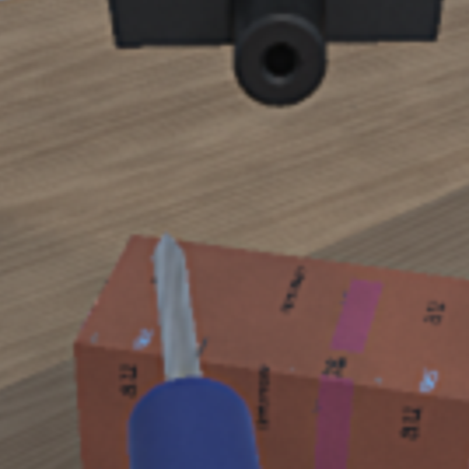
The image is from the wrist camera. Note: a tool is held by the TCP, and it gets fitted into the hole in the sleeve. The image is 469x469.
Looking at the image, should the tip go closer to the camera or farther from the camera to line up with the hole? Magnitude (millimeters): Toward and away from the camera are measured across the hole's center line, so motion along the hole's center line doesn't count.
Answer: closer, 4 mm

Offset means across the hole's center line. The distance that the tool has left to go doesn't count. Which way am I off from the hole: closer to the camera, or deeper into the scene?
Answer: Deeper into the scene.

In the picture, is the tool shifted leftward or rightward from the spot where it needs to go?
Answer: It's shifted leftward.

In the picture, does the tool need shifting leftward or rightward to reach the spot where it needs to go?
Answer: It needs shifting rightward.

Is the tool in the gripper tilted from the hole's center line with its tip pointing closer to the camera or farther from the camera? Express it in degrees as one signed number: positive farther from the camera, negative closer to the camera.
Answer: 0

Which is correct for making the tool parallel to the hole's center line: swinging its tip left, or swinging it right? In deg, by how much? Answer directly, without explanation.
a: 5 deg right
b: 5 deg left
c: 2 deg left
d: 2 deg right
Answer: a

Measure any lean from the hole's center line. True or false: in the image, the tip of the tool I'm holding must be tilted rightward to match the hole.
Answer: True
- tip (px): (165, 234)
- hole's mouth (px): (280, 63)
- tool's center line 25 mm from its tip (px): (193, 456)
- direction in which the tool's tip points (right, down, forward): [-0.09, -0.65, 0.75]
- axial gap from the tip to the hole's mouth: 17 mm
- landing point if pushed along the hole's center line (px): (172, 124)
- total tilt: 5 deg
